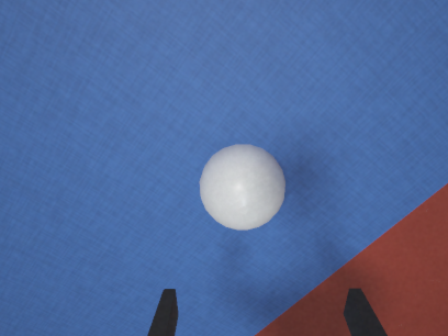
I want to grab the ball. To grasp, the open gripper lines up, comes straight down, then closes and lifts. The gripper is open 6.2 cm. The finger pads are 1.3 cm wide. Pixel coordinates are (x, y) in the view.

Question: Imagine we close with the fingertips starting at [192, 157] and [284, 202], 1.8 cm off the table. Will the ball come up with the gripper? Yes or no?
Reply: Yes
